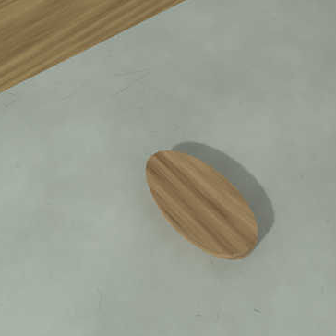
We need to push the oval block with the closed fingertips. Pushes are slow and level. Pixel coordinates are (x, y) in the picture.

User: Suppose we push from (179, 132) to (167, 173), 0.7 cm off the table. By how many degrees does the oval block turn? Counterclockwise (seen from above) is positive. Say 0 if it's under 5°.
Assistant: 24
